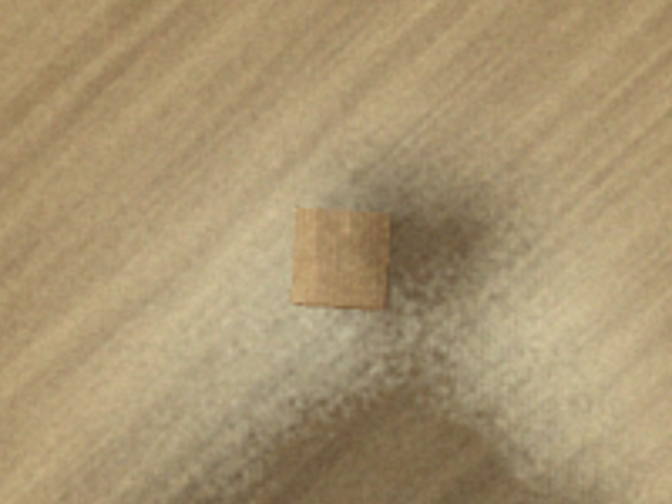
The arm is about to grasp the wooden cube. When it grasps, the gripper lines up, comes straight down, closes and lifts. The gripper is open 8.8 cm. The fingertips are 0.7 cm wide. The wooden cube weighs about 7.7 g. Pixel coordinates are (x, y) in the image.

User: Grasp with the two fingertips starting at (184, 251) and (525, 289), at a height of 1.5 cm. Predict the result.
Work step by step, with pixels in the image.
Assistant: Way in: clear.
The fingers overlap it by 0.8 cm from their tips.
Width at the pads: 2.3 cm
Once gripped, the pads press on it head-on.
Weight: about 7.7 g
Center of mass: (343, 261), 0.2 cm horizontally from the middle of where it's gripped
The pads can hold that.
Answer: It's held firmly, and lifts cleanly.
